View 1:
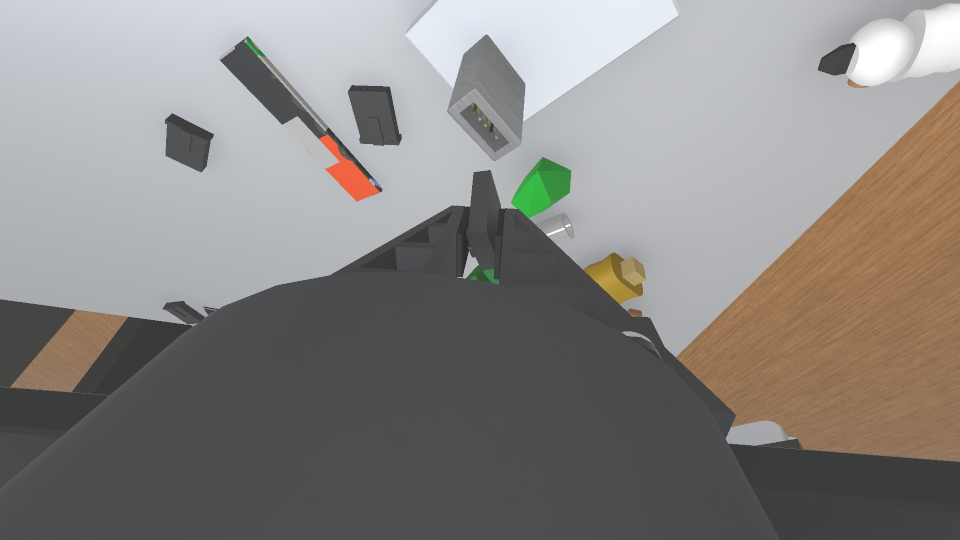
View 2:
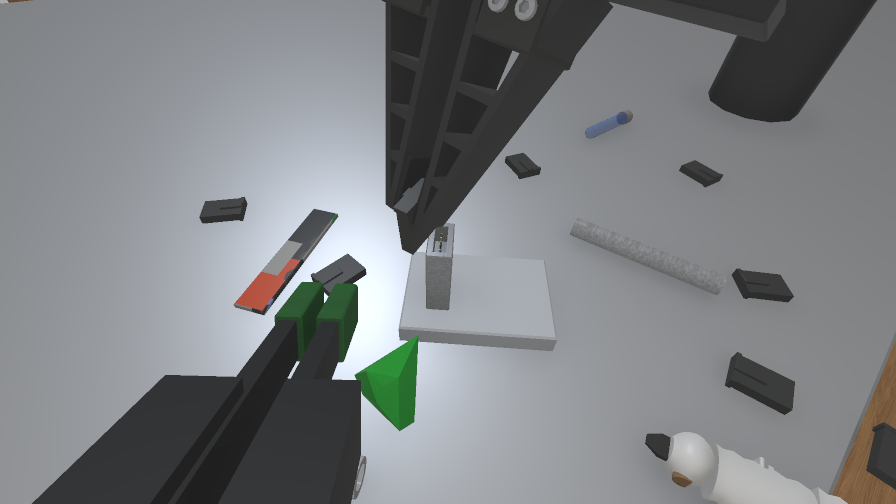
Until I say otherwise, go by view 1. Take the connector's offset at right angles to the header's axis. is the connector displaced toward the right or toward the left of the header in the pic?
toward the right
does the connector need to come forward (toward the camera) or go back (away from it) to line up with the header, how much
forward, 13.6 mm
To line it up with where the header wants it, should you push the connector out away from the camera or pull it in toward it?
Pull in
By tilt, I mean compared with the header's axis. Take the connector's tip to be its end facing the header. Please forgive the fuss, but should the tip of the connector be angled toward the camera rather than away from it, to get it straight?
No
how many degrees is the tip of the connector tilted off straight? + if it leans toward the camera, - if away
+5.9°
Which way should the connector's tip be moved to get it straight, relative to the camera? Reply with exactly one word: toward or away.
away
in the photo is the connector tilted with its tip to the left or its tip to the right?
left
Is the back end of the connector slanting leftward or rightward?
It slants rightward.
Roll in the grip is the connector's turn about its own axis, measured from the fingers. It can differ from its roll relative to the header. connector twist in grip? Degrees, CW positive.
-12.6°
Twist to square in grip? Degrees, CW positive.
+12.6°
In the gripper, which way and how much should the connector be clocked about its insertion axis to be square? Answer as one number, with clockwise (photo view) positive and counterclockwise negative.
12.6°
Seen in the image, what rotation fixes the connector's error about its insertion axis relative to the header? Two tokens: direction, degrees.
anticlockwise 28.0
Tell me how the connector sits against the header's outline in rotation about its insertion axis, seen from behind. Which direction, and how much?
Clockwise, 28.0 degrees
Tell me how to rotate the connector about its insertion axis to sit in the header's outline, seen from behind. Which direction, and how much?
Counterclockwise, 28.0 degrees
